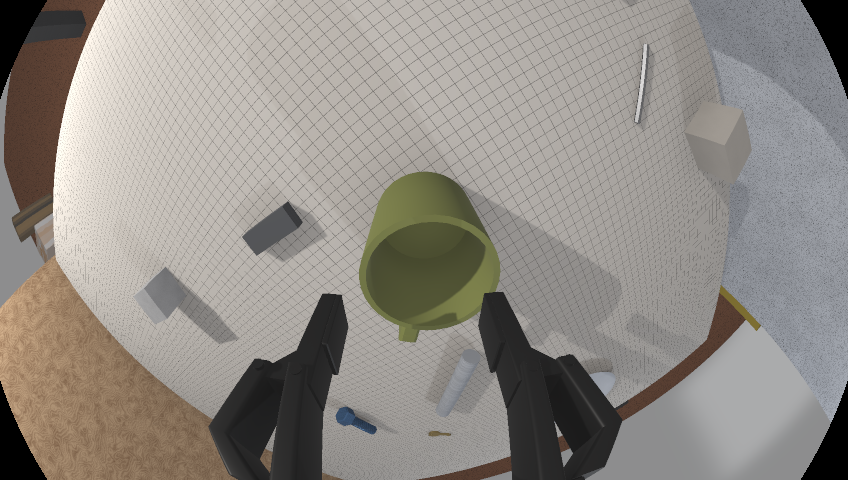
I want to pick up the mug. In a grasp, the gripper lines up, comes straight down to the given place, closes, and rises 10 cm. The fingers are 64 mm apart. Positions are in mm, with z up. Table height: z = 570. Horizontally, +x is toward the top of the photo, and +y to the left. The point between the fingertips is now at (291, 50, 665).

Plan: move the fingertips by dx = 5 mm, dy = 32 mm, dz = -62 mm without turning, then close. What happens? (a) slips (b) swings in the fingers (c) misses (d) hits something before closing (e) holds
e
